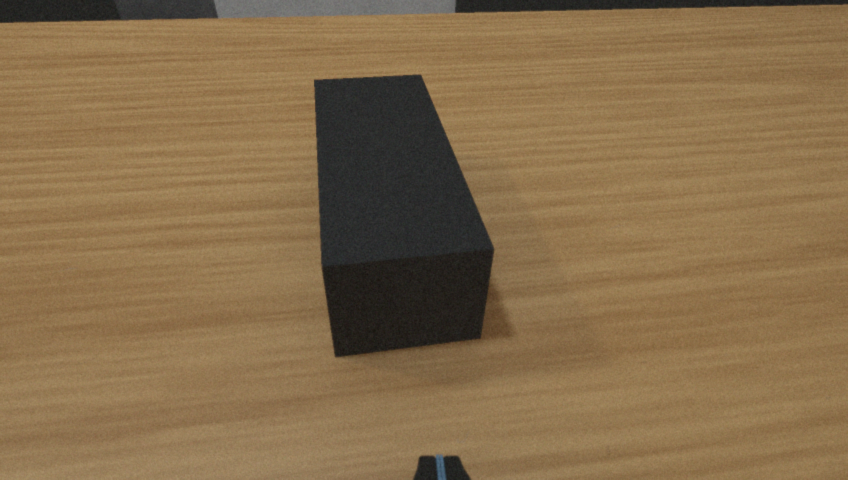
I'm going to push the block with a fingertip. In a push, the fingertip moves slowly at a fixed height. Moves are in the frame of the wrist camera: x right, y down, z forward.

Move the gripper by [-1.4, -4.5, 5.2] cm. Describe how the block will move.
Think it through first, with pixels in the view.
The push goes from [439, 471] to [403, 311].
In the view, it goes mostly up.
The center of mass is at [385, 190]. Projected to the push's height, it's at [386, 214].
The push's line passes through the center of mass.
Pushing up, through the center of mass, slides it with almost no turn.
Answer: It slides along with almost no turn.
